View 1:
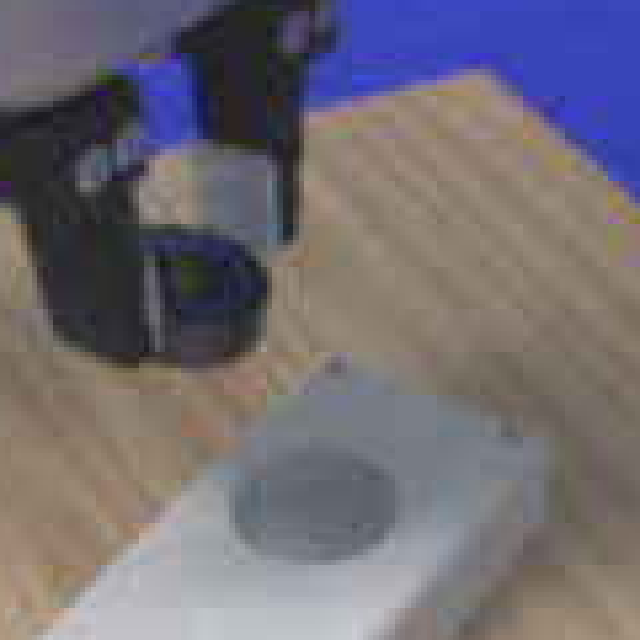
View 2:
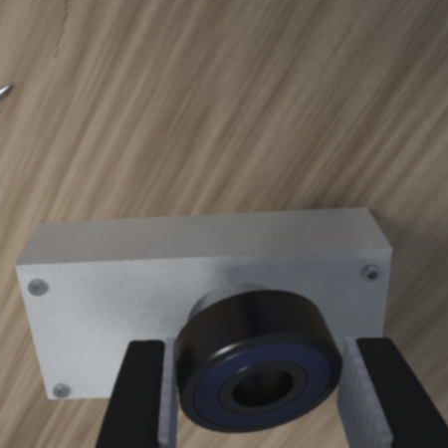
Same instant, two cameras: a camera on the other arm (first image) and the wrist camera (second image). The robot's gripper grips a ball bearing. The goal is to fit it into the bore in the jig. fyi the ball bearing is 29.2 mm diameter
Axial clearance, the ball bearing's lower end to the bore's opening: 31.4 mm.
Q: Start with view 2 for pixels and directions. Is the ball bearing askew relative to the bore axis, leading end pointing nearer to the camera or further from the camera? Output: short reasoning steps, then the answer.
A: If it were straight, the ball bearing would be seen about 45° from end-on
It's seen about 57° from end-on
Its tail end leans 57 - 45 = 12° further from the camera, so its leading end points nearer to the camera
Answer: Nearer
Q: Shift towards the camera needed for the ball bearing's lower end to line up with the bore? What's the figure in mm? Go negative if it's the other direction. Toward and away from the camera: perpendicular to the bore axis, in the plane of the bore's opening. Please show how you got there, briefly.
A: View 2: leading end at [249, 343], bore at [241, 327]
View 1: leading end at [176, 315], bore at [314, 504]
Let g be the gap along the axis, d the offset away from view 2's camera, and s the offset to the right in view 2
s ≈ 1.4 mm
In view 2 it looks 2.8 mm out along the axis: 0.69 g + 0.73 d - 0.01 s = 2.8
In view 1 it looks 32.7 mm out along the axis: 0.72 g - 0.36 d + 0.59 s = 32.7
Solving: g = 31.4 mm, d = -25.8 mm
Answer: -25.8
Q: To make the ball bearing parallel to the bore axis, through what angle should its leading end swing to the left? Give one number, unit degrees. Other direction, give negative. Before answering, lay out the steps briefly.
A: Leading end at [249, 343]
10 mm back along its center line: [264, 393]
If it were straight, that would be at [255, 387]
The difference has a component of 8.6 px to the right
At about 5.9 px/mm, that's 8.6 / 5.9 = 1.5 mm
Its tail end leans asin(1.5 / 10) = 9° that way, so its leading end points to the left
Answer: -9
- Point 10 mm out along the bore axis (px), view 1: [312, 461]
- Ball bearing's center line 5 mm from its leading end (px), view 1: [180, 291]
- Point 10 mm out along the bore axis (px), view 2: [244, 356]
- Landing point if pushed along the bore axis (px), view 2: [237, 246]
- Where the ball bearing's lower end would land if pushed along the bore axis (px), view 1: [191, 454]
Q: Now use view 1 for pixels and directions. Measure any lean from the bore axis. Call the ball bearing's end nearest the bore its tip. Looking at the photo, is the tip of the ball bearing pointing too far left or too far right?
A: It's pointing too far left.
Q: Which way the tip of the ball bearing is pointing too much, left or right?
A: It points too much to the left.
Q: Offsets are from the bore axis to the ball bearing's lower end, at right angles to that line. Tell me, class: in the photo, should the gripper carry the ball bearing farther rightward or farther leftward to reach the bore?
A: It should carry it farther rightward.
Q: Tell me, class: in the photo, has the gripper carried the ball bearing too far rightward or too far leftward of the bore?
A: It has carried it too far leftward.
